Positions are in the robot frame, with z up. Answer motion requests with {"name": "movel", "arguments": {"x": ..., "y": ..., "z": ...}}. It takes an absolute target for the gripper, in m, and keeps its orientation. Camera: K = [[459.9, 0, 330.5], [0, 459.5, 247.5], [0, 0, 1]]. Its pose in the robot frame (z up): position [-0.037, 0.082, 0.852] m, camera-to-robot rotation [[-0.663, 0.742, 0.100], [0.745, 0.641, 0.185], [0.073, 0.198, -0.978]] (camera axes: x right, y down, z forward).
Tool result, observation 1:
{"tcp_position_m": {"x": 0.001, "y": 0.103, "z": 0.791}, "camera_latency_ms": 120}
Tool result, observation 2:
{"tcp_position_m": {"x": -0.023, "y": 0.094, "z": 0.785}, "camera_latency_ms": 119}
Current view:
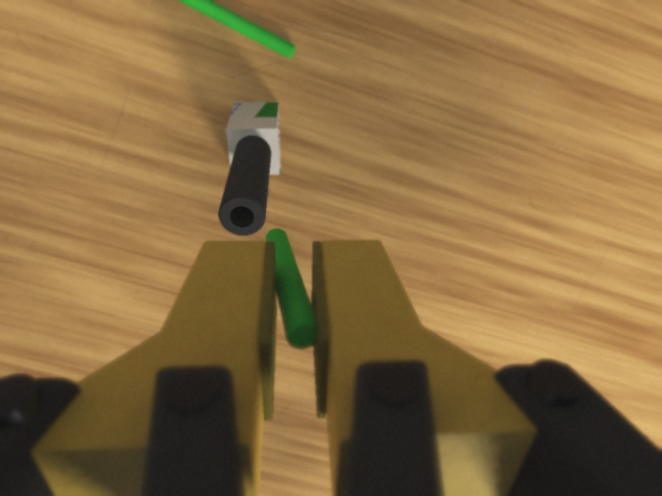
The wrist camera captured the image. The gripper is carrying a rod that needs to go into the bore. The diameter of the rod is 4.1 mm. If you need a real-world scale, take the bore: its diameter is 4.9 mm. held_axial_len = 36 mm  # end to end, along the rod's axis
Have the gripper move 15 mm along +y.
{"name": "movel", "arguments": {"x": -0.023, "y": 0.109, "z": 0.785}}
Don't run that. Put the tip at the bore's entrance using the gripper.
{"name": "movel", "arguments": {"x": -0.021, "y": 0.087, "z": 0.778}}
